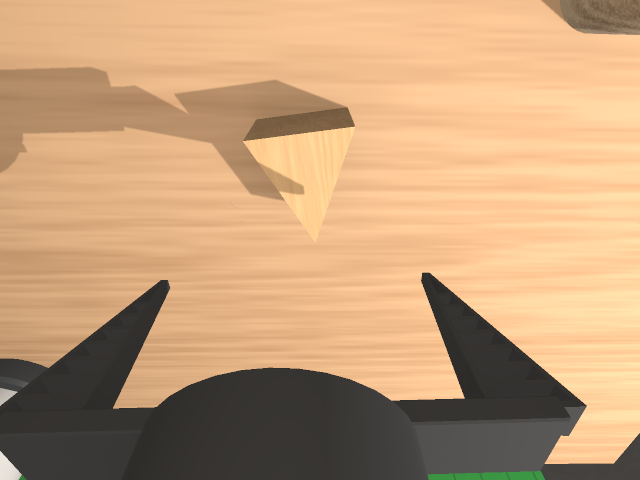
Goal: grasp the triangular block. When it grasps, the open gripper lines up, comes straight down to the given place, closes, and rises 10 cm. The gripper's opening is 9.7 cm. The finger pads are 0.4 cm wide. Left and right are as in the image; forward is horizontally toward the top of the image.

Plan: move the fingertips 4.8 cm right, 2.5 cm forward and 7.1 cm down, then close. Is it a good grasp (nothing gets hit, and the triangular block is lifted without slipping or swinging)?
No.

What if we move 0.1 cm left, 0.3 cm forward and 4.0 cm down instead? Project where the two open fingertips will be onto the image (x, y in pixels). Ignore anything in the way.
(195, 226) and (399, 220)

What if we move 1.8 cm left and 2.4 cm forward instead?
(100, 230) and (379, 222)

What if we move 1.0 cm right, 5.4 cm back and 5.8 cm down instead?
(238, 294) and (399, 290)
